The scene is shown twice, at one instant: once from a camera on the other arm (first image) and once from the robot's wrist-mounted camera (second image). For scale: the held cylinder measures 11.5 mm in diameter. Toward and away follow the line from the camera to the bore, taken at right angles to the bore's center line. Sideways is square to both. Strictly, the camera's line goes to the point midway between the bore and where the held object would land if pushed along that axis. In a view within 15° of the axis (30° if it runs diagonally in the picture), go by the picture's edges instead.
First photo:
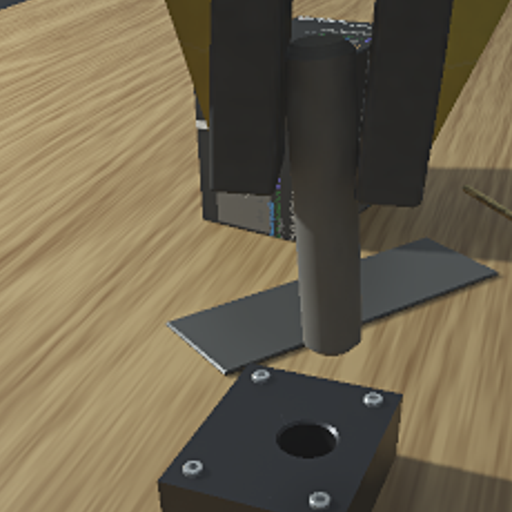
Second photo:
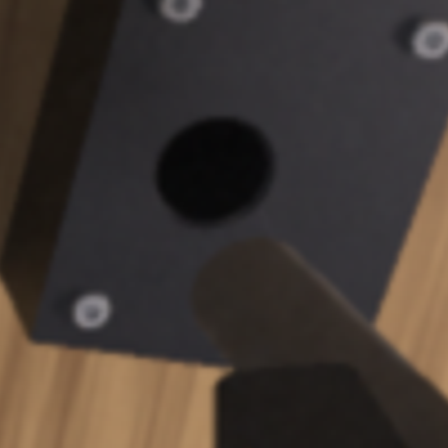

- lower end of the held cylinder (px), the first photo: (332,345)
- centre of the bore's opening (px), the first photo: (307,438)
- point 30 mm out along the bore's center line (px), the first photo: (310,313)
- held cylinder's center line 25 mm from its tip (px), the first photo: (327,223)
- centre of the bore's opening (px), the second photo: (213,173)
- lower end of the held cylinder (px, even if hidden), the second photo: (241,283)
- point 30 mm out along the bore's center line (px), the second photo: (320,302)
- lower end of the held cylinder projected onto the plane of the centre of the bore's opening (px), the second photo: (171,190)
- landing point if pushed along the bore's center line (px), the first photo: (329,435)

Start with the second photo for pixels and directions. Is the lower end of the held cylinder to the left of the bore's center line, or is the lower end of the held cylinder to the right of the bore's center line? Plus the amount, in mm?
4.6 mm left

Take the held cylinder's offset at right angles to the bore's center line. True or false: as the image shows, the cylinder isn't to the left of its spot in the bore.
False

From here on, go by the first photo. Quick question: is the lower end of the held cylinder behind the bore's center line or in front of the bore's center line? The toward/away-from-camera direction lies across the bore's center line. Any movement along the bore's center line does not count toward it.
behind
